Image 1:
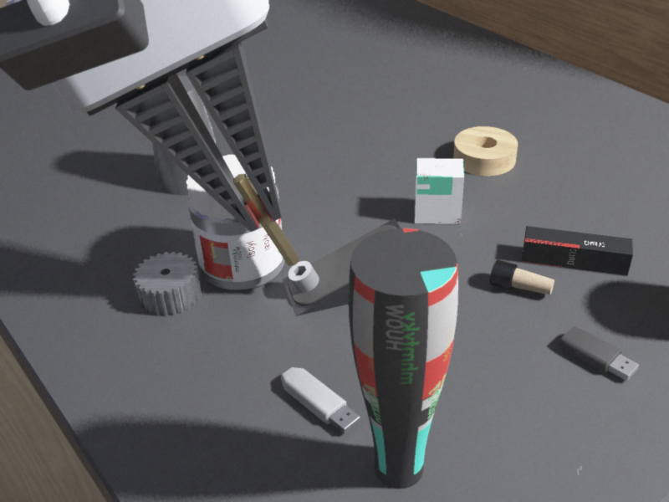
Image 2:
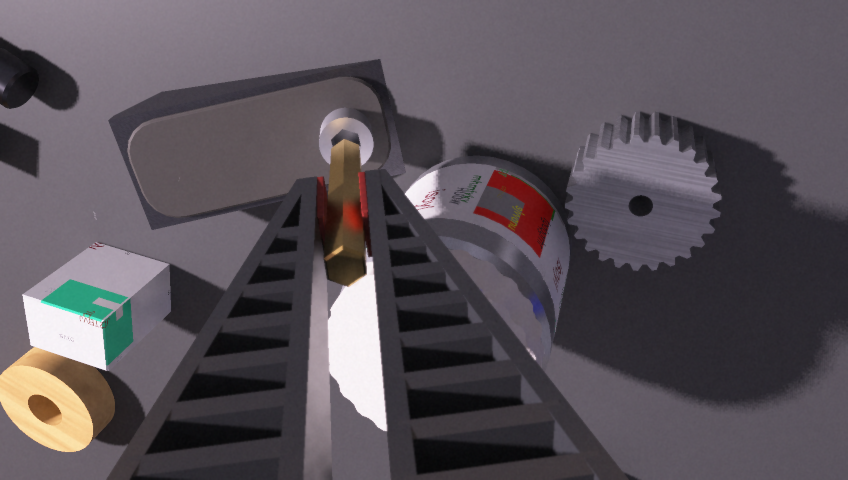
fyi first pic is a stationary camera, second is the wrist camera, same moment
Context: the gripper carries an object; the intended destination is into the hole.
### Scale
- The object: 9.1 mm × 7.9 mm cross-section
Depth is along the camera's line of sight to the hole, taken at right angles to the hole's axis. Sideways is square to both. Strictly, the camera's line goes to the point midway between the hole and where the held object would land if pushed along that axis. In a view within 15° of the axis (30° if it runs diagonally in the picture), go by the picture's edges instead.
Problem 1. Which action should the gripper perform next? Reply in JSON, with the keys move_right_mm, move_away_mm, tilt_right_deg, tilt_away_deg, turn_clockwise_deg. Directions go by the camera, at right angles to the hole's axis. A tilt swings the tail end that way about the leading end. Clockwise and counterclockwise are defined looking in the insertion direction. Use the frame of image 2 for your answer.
{"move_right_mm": 0.0, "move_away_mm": -0.1, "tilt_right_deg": 0, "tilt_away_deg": 0, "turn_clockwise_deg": -6}
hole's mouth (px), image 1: (299, 270)
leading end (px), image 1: (293, 261)
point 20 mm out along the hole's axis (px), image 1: (286, 250)
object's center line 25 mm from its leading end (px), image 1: (276, 234)
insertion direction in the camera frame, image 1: [0.39, 0.65, 0.65]
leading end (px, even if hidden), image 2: (346, 153)
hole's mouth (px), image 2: (346, 144)
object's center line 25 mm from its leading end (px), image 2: (346, 183)
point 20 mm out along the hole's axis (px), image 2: (346, 165)
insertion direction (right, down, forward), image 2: [-0.09, -0.41, 0.91]
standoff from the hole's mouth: 9.1 mm
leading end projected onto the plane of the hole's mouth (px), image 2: (346, 144)
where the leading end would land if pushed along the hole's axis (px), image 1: (299, 270)
